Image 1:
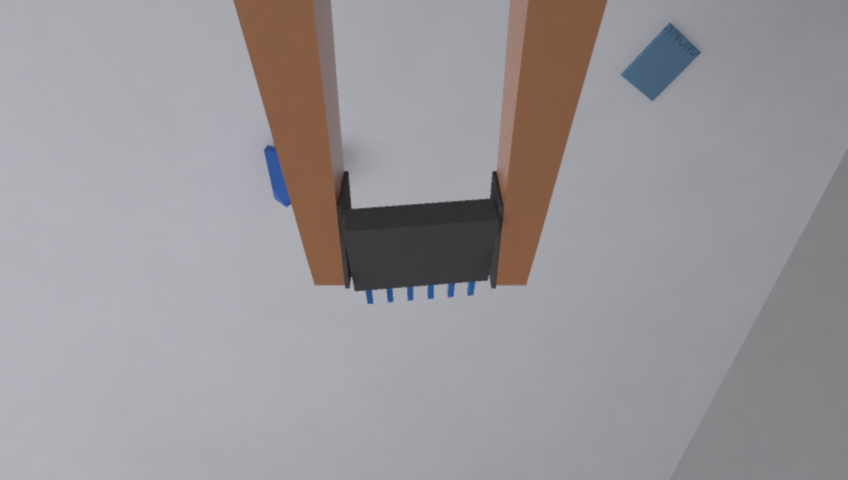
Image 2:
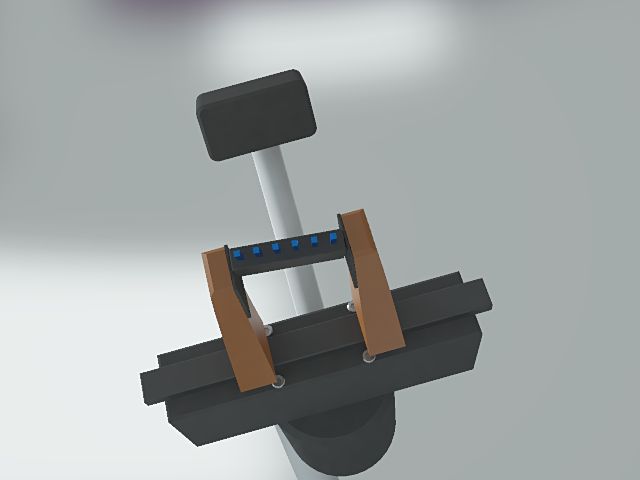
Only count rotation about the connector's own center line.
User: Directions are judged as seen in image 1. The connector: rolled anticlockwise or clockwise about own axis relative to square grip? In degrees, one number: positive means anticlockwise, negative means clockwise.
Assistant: 5

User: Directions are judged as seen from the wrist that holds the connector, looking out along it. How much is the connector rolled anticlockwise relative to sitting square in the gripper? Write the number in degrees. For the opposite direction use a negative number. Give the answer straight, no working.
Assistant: 5

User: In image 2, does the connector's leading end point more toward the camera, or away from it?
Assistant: toward

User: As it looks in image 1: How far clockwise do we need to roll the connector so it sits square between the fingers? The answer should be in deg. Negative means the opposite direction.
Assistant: 5
